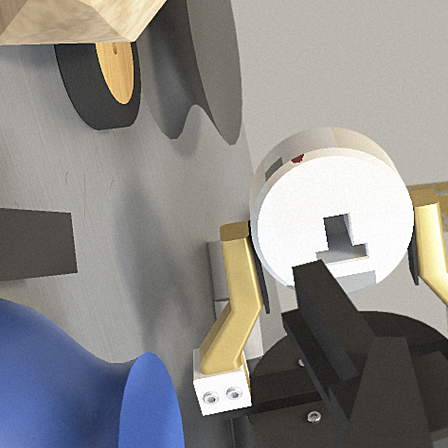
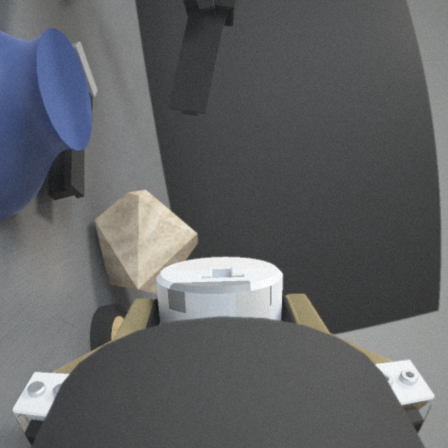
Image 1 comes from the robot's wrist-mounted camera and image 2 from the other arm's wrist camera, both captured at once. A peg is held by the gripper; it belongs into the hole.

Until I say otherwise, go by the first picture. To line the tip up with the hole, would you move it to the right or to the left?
right

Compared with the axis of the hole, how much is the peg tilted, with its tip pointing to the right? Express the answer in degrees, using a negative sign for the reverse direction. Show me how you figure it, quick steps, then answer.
Tip at [310, 291]
30 mm back along its center line: [356, 362]
If it were straight, that would be at [324, 362]
The difference has a component of 31.0 px to the right
At about 5.13 px/mm, that's 31.0 / 5.13 = 6.0 mm
Its rear end leans asin(6.0 / 30) = 12° that way, so its tip points to the left
Final answer: -12

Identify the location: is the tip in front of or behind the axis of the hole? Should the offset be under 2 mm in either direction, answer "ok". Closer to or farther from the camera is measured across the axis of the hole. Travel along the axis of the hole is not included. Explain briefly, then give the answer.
The first picture: tip at [310, 291], hole at [339, 239]
The second picture: tip at [188, 112], hole at [221, 272]
Let g be the gap along the axis, d the offset away from the first picture's camera, and s the offset to the right in the first picture
s ≈ -10.4 mm
In the first picture it looks 9.5 mm out along the axis: 0.43 g + 0.9 d + 0.04 s = 9.5
In the second picture it looks 67.4 mm out along the axis: 0.97 g - 0.25 d + 0.02 s = 67.4
Solving: g = 64.6 mm, d = -19.8 mm
Final answer: in front

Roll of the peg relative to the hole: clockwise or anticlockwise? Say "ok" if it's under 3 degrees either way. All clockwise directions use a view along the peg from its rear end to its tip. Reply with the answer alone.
ok

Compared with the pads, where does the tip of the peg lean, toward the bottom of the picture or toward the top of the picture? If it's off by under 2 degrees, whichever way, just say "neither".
neither

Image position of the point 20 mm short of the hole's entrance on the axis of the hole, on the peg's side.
[347, 267]

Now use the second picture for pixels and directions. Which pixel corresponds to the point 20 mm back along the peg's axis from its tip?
[197, 69]

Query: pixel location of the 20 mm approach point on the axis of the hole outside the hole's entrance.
[219, 220]

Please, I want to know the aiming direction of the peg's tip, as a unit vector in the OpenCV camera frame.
[-0.18, 0.93, 0.31]

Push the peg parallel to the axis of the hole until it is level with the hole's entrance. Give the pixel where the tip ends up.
[194, 262]

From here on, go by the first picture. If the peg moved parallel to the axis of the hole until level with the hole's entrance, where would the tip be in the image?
[291, 189]
